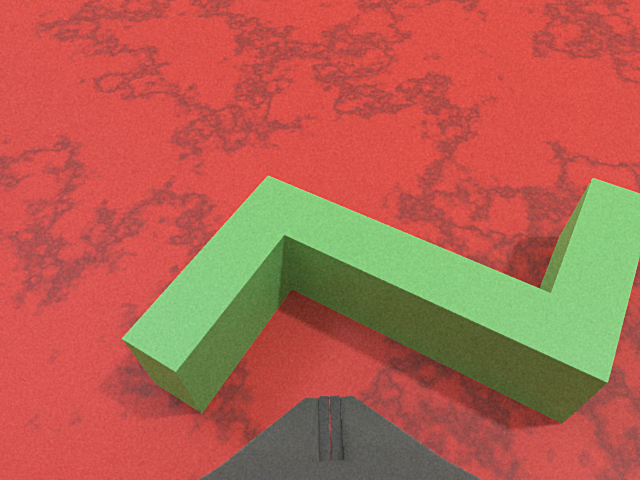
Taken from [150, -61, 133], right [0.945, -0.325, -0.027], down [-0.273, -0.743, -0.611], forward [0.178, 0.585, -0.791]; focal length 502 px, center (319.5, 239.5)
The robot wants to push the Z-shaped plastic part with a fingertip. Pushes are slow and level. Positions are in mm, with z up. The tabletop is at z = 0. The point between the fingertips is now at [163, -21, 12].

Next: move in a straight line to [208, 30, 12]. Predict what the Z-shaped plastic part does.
It slides, and turns clockwise by about 15° (seen from above).
